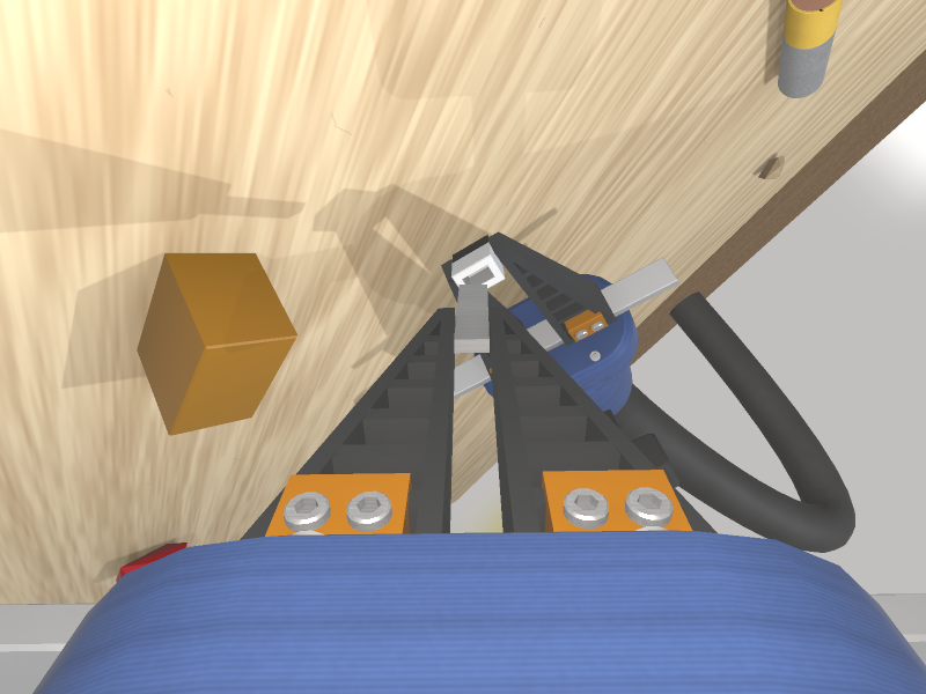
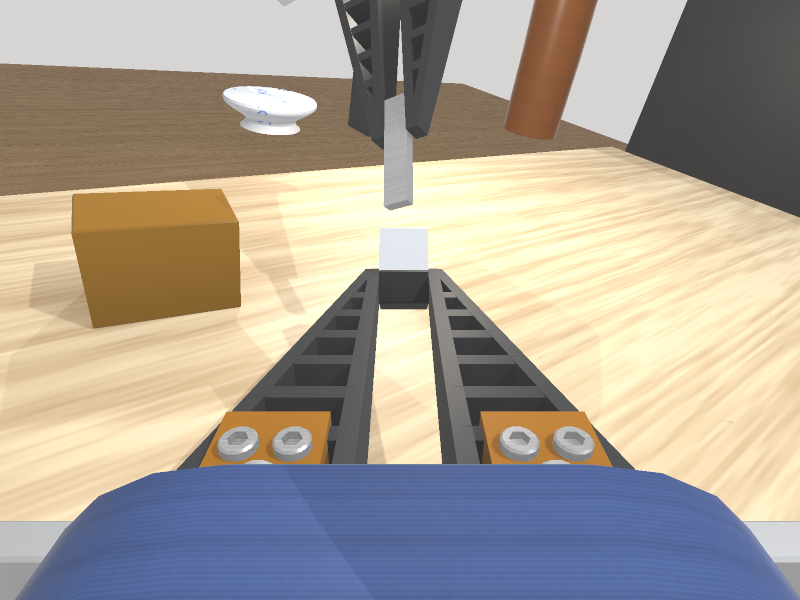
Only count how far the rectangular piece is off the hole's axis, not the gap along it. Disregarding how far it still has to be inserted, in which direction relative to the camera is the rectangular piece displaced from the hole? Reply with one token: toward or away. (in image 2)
away

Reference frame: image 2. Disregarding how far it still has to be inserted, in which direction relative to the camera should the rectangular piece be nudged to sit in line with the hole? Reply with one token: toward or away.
toward

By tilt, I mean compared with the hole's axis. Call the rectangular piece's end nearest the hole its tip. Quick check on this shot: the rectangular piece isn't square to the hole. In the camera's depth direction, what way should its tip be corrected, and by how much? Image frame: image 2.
Away from the camera, 2.1°

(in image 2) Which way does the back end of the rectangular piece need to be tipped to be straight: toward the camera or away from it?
The back end needs to be tipped toward the camera.

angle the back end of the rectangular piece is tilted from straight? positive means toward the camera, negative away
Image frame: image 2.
-2.1°

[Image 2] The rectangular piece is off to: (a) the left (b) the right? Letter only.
a

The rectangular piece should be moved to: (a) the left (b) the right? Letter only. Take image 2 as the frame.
b

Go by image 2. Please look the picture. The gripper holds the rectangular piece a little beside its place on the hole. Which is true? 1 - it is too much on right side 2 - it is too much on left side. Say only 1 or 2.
2
